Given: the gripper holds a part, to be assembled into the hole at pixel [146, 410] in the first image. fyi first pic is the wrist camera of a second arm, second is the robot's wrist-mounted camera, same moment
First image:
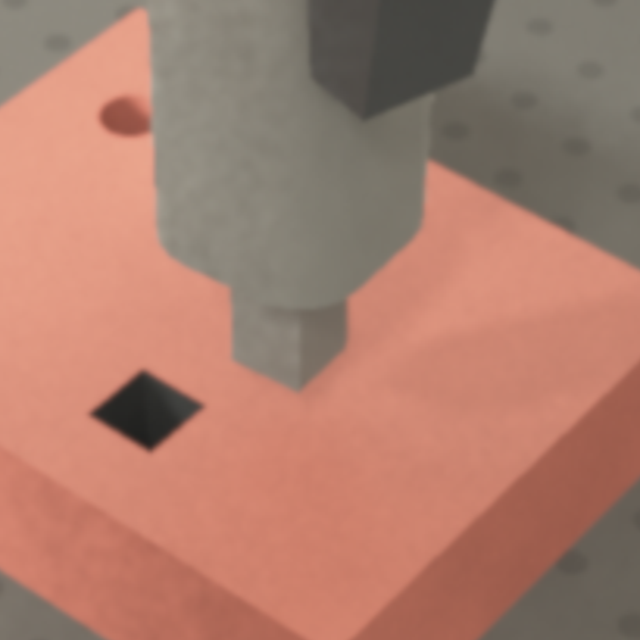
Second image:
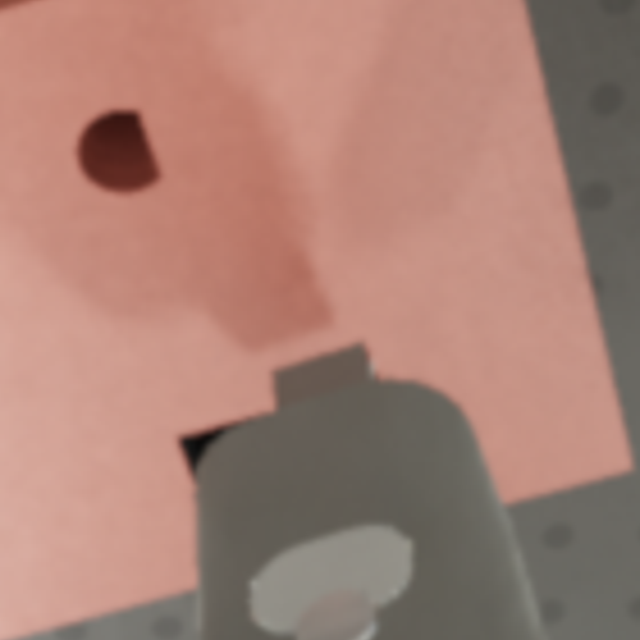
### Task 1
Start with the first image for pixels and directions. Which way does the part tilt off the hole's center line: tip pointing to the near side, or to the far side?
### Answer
Near side
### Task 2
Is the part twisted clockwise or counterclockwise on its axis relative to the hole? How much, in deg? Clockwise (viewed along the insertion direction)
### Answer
4° counterclockwise
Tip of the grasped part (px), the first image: (289, 356)
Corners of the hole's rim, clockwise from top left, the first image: (86, 414), (142, 367), (206, 406), (150, 454)
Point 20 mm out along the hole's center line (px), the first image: (134, 236)
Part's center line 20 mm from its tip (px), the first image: (291, 165)
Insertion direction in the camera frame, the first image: [-0.01, 0.61, 0.79]
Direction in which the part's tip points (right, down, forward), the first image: [-0.02, 0.66, 0.75]
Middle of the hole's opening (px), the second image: (234, 461)
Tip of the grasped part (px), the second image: (332, 392)
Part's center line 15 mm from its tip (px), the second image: (355, 525)
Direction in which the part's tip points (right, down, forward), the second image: [-0.01, -0.36, 0.93]
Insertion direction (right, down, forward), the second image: [-0.06, -0.40, 0.91]
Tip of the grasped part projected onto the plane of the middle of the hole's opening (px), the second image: (321, 344)
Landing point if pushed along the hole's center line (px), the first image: (289, 405)
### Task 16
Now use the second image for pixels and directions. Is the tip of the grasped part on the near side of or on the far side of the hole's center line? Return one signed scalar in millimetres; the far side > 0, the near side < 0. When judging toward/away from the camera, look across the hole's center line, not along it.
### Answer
-9.4
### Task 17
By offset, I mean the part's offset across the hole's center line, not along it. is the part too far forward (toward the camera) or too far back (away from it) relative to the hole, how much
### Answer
too far forward, 9.4 mm
